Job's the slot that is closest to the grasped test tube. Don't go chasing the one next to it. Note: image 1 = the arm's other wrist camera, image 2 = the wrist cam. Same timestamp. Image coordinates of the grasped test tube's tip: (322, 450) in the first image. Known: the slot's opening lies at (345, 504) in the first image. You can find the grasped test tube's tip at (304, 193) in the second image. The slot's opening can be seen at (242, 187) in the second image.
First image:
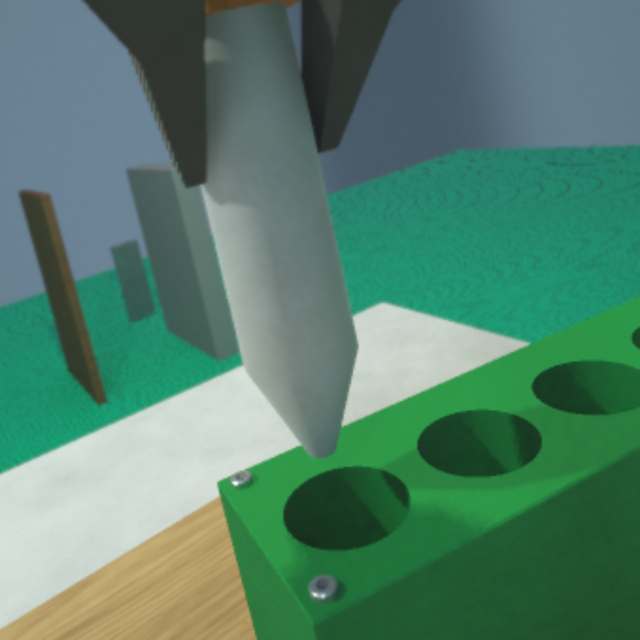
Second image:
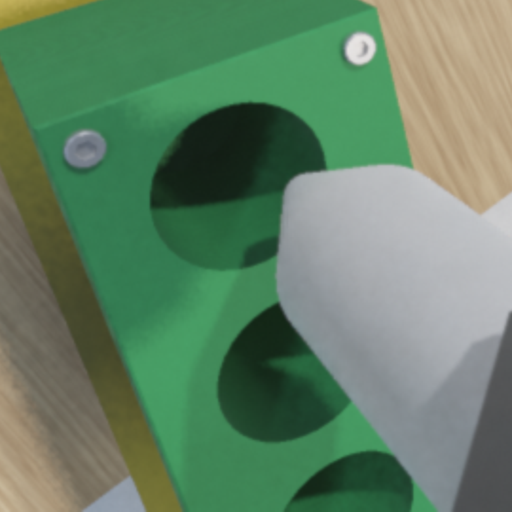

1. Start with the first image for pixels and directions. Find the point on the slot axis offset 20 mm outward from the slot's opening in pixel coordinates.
(327, 426)
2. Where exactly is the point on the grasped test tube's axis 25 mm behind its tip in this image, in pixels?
(300, 352)
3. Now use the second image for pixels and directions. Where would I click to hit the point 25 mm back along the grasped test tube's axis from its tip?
(371, 257)
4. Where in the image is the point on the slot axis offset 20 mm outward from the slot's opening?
(284, 234)
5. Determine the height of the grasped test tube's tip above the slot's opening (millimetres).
10.7
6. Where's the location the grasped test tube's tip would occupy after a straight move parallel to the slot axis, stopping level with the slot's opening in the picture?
(281, 171)
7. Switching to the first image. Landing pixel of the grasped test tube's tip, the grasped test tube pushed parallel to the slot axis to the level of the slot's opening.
(331, 490)
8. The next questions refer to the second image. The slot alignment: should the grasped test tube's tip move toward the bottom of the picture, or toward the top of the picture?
down
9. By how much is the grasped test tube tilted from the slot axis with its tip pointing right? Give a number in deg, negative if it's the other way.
-0.6
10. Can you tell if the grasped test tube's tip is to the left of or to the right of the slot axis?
right
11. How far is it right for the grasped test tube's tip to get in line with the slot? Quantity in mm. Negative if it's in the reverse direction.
-6.7
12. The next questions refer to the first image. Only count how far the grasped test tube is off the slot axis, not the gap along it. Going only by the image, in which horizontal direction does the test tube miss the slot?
Leftward
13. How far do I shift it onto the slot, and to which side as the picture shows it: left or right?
2.5 mm to the right
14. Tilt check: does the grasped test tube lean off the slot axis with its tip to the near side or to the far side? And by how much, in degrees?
0.6° to the near side
